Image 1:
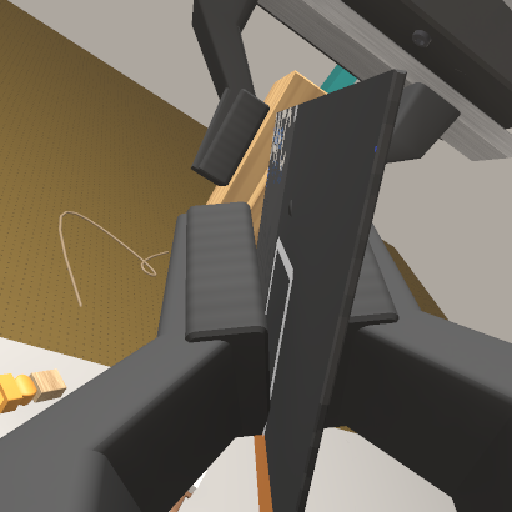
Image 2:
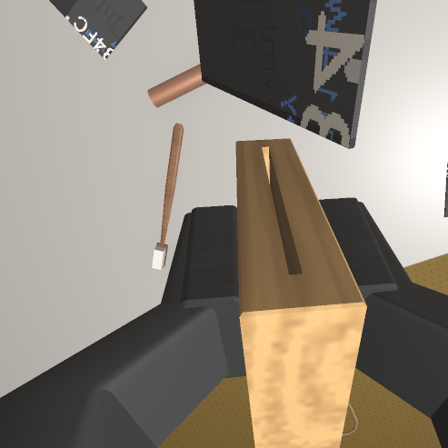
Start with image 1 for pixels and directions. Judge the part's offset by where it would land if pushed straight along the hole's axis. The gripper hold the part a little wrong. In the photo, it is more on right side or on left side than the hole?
Right side
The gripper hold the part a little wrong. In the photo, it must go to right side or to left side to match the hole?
Left side
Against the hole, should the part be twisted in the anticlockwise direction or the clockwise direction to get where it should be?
clockwise
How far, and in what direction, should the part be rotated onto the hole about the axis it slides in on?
23 degrees clockwise
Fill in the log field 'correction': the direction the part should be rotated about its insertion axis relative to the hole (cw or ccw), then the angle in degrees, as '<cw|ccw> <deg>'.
cw 23
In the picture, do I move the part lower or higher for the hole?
Move it higher in the picture.
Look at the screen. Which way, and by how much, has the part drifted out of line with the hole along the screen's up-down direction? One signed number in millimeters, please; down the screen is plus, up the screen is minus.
+4 mm
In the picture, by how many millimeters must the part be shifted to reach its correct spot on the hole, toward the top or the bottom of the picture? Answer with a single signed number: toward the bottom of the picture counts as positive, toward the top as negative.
-4 mm
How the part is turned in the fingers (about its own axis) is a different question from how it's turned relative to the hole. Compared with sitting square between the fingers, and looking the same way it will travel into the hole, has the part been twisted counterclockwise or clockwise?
clockwise
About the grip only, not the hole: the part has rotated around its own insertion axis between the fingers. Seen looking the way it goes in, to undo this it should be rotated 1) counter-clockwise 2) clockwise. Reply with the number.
1
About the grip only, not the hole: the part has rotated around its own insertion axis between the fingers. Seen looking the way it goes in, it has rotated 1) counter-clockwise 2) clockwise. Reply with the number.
2
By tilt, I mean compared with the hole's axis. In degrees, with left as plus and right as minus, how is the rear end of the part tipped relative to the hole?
+2°
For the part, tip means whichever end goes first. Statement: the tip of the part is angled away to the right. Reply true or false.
true
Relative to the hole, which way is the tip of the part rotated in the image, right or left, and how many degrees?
Right, 2 degrees
